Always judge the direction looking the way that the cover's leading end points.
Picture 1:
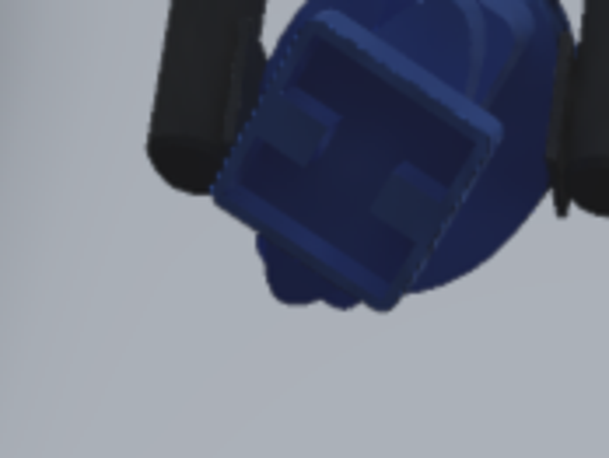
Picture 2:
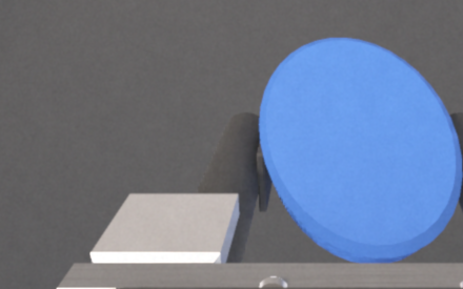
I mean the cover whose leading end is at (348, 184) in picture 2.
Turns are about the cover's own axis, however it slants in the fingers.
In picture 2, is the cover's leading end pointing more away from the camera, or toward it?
Away

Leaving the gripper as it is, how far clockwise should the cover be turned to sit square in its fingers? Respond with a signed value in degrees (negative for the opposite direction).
+31
